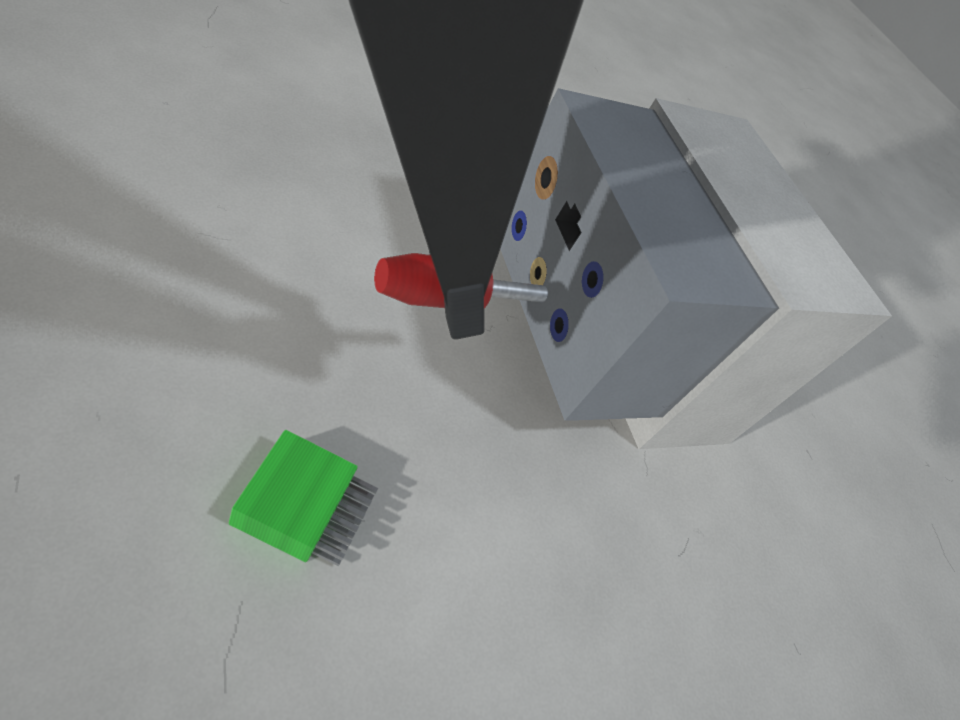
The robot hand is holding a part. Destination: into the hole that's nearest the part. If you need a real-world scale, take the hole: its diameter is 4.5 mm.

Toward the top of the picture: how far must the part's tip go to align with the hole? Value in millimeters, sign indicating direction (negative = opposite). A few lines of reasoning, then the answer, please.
Tip at (544, 294), hole at (592, 279)
Gap along the axis ≈ 14.2 mm
Pushed straight in, it lands at (593, 297)
Its miss has a component of 17.6 px toward the bottom of the picture
Scale that way ≈ 4.09 px/mm
Offset = 17.6 / 4.09 = 4.3 mm
=> 4.3
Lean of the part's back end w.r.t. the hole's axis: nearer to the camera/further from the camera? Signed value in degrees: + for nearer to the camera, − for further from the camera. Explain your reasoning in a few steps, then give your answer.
If it were straight, the part would be seen about 58° from end-on
It's seen about 53° from end-on
Its back end leans 58 - 53 = 5° nearer to the camera, so its tip points further from the camera
=> 5
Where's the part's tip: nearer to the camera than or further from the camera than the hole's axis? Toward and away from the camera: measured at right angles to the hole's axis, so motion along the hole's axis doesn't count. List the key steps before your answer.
Tip at (544, 294), hole at (592, 279)
Gap along the axis ≈ 14.2 mm
Pushed straight in, it lands at (593, 297)
Its miss has a component of 3.0 px nearer to the camera
Scale that way ≈ 2.4 px/mm
Offset = 3.0 / 2.4 = 1.2 mm
=> nearer
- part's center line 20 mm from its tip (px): (472, 285)
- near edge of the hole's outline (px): (597, 279)
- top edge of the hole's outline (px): (593, 270)
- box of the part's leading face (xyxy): [540, 288, 548, 300]
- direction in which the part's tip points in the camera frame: [0.85, 0.04, 0.53]
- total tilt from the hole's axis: 6°
